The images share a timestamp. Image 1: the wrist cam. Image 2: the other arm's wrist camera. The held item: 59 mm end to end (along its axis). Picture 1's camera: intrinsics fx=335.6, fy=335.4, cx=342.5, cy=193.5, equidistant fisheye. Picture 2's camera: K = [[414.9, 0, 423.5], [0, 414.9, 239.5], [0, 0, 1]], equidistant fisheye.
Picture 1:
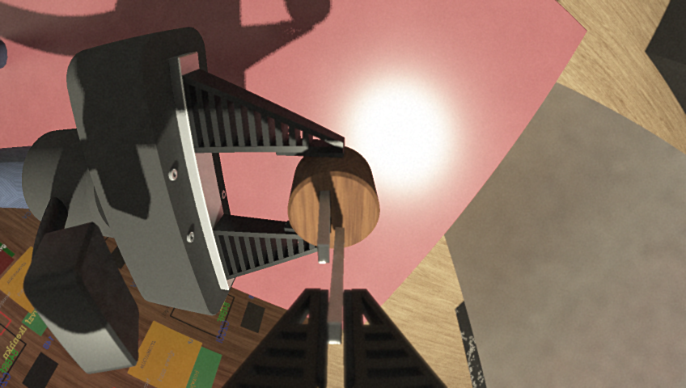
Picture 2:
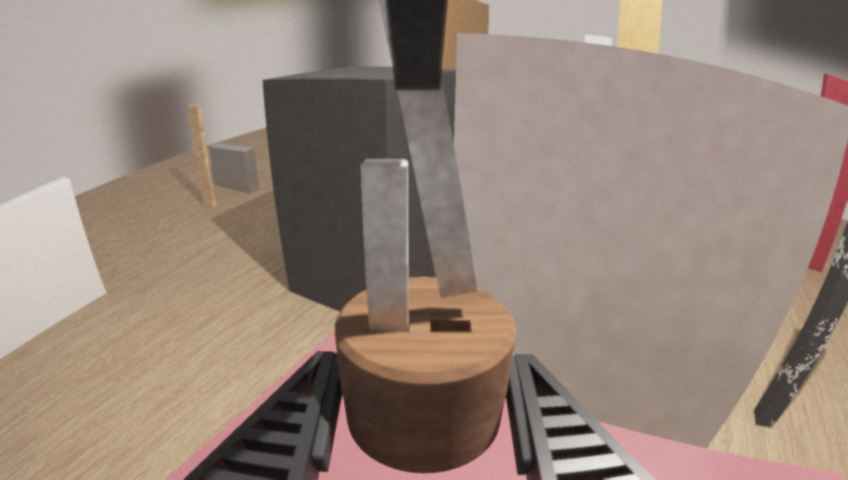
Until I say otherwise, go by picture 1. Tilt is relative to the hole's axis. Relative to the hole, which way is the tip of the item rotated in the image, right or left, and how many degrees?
Right, 3 degrees
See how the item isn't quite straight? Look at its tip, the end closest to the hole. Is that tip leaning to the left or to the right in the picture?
Right
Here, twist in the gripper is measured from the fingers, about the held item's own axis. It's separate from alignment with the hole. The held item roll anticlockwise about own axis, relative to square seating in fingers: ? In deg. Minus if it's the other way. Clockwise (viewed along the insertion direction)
0
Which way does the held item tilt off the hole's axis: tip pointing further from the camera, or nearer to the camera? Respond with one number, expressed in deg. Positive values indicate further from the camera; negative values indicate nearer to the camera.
11
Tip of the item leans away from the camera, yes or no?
Yes
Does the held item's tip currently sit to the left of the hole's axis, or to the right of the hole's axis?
right
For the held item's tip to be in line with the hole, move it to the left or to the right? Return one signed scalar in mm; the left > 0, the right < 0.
5.8
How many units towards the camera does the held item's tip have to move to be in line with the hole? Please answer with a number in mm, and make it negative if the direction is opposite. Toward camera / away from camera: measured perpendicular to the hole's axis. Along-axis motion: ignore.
1.7
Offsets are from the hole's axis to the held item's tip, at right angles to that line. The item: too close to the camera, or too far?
Too far
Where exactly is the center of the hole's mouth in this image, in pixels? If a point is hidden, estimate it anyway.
(325, 225)
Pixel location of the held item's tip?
(340, 235)
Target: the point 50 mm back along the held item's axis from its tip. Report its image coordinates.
(335, 313)
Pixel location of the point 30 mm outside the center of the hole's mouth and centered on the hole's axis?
(325, 275)
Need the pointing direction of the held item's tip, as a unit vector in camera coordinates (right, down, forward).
[0.02, -0.32, 0.95]
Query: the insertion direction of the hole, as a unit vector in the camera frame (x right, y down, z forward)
[-0.03, -0.51, 0.86]
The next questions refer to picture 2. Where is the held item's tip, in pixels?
(458, 291)
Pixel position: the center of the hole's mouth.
(450, 326)
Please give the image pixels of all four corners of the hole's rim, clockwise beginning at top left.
(429, 319), (470, 320), (472, 332), (429, 332)
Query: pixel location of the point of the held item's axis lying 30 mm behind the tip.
(433, 152)
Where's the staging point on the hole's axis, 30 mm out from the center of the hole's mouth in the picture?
(457, 181)
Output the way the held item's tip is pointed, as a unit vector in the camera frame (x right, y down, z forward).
[0.19, 0.89, 0.42]
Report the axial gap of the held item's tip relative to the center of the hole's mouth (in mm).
4.9 mm
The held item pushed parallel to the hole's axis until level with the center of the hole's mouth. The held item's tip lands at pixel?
(457, 311)
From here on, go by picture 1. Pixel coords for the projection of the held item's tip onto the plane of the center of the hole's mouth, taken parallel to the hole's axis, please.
(339, 228)
